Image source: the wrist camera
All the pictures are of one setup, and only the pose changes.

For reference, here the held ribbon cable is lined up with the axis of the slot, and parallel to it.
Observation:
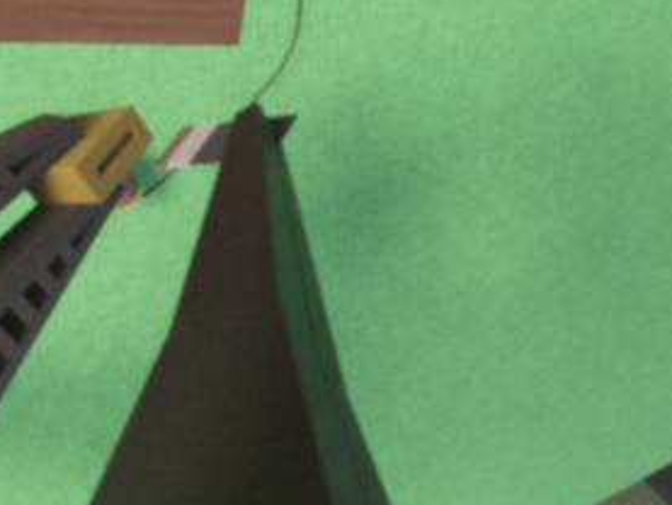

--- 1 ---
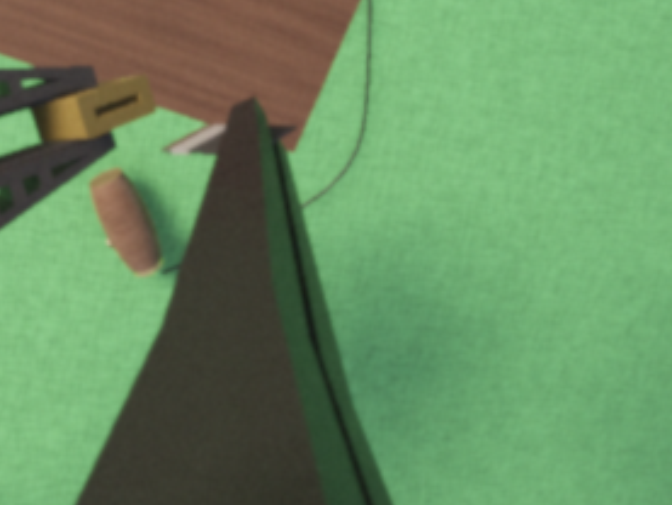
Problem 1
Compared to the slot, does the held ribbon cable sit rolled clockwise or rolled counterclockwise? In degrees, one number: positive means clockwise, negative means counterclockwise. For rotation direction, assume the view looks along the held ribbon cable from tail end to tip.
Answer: -5.3

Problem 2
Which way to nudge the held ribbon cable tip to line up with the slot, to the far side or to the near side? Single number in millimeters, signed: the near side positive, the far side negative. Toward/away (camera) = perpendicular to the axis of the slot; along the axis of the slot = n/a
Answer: -3.6

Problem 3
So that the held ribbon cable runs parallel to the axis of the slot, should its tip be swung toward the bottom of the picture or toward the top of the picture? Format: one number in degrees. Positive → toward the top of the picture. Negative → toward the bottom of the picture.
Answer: -2.1
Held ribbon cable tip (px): [184, 138]

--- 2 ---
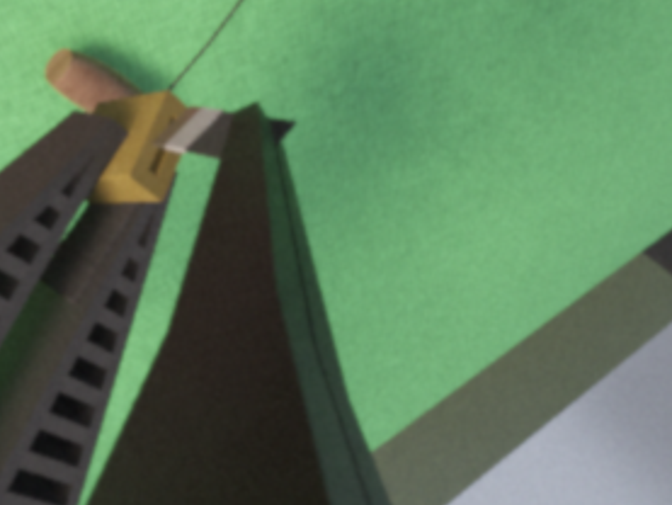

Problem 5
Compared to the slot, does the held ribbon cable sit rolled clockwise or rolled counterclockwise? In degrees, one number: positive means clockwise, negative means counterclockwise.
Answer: +16.2

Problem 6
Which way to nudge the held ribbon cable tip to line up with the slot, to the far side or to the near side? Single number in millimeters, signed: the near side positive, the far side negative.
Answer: +1.3

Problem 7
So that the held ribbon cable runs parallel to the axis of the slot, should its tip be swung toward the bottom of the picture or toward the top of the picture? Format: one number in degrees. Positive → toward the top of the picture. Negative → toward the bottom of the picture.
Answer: -11.1
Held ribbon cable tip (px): [172, 125]
